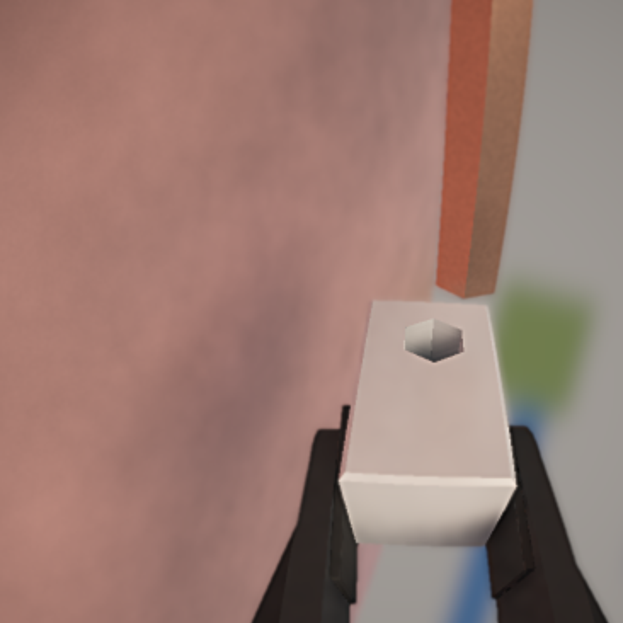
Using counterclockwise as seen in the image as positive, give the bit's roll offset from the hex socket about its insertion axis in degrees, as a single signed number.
-8

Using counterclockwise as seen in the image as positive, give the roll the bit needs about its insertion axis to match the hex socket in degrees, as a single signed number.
8

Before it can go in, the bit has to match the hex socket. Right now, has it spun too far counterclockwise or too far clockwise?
clockwise

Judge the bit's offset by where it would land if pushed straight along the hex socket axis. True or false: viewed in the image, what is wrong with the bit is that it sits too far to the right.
True

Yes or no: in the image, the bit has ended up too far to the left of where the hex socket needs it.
No

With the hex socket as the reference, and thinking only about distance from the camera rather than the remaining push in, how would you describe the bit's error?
Further from the camera than the target

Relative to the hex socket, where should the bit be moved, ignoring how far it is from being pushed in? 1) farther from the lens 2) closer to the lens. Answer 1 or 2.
2

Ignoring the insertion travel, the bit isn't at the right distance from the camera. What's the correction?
Bring it closer to the camera.
